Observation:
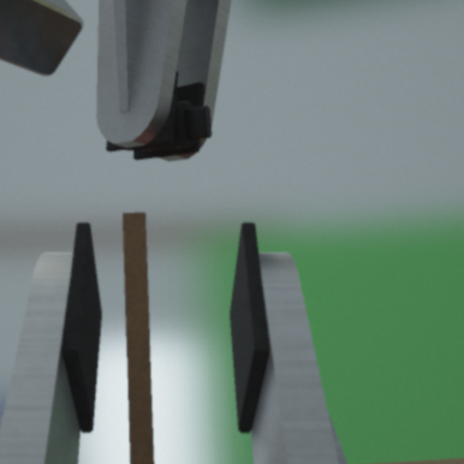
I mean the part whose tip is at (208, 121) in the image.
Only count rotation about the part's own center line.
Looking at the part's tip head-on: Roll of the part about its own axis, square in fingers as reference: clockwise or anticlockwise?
anticlockwise

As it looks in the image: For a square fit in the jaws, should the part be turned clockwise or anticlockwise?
clockwise

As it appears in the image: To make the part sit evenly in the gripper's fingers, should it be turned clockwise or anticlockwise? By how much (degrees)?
16 deg clockwise
